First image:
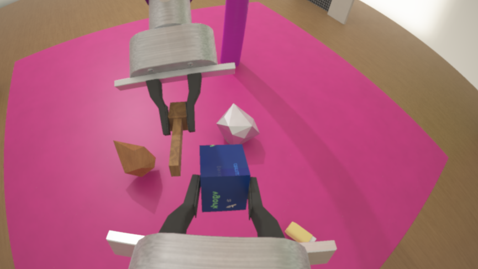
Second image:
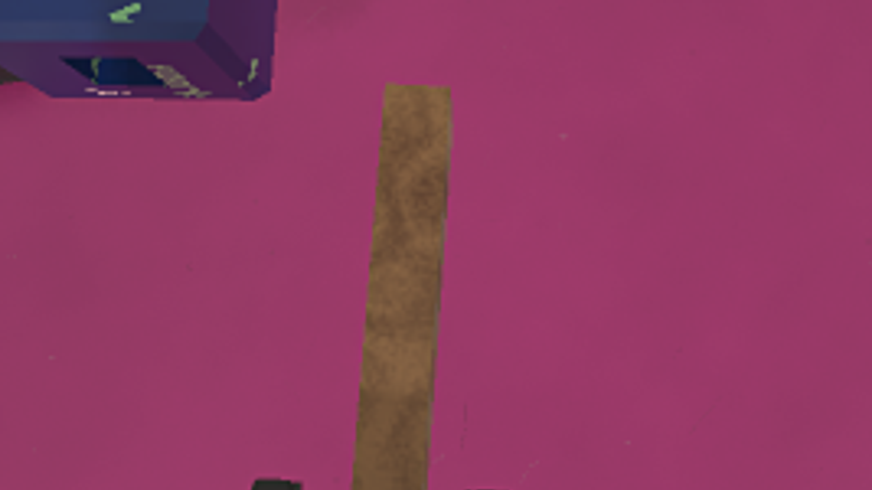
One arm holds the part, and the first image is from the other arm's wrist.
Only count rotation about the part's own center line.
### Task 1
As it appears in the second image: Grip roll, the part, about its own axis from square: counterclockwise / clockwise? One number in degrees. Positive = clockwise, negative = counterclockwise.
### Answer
-4.2
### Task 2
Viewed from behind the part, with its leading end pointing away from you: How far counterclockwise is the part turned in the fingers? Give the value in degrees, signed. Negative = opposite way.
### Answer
4.2
